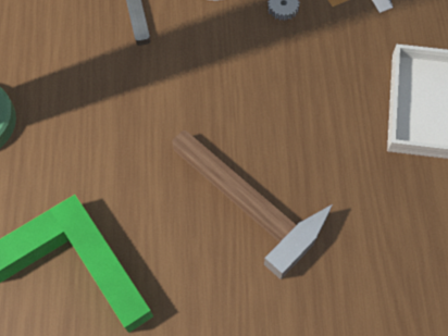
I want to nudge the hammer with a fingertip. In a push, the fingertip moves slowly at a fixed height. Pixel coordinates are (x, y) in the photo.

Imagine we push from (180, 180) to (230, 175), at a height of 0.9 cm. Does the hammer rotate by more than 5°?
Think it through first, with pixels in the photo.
In the photo, it goes mostly right.
The center of mass is at (289, 237).
The push's line passes above the center of mass.
Pushing right, above the center of mass, turns it clockwise.
Answer: Yes.
